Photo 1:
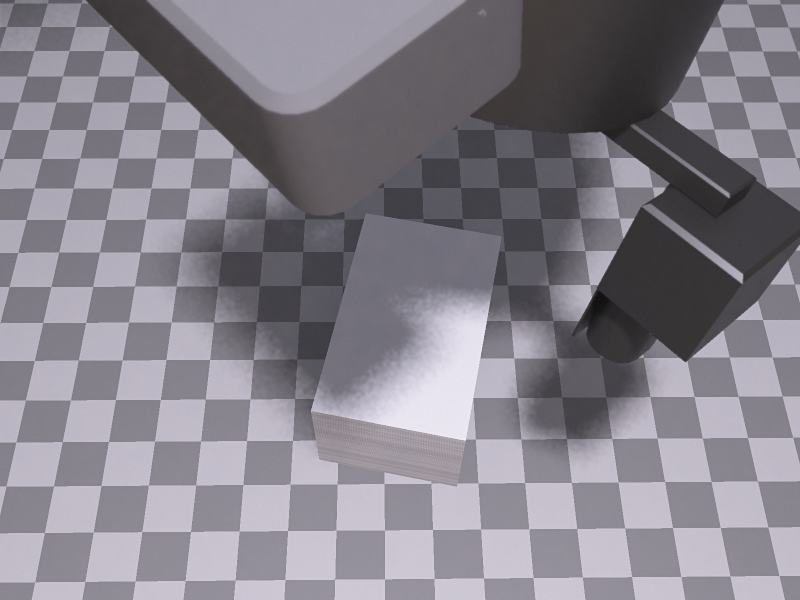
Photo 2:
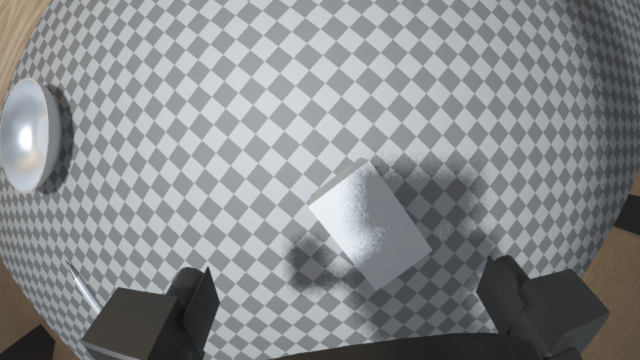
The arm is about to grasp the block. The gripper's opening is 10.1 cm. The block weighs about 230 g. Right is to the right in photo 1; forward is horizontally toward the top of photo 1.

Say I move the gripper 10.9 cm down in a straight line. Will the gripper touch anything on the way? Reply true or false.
false
